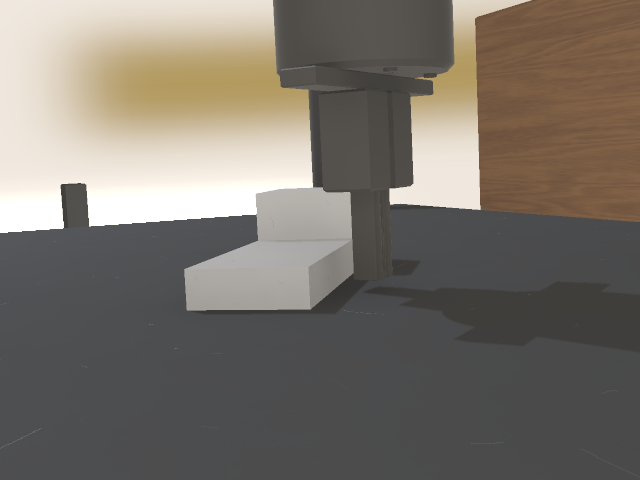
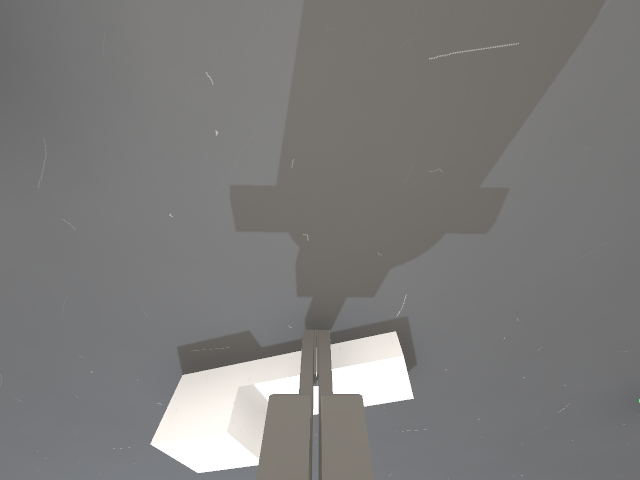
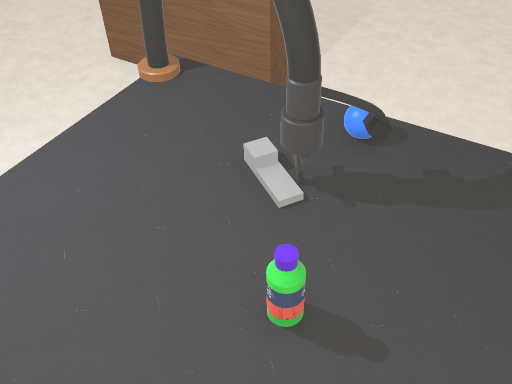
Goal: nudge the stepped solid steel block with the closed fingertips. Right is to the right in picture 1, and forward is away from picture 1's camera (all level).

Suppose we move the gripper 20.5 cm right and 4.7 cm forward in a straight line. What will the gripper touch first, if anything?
The ball
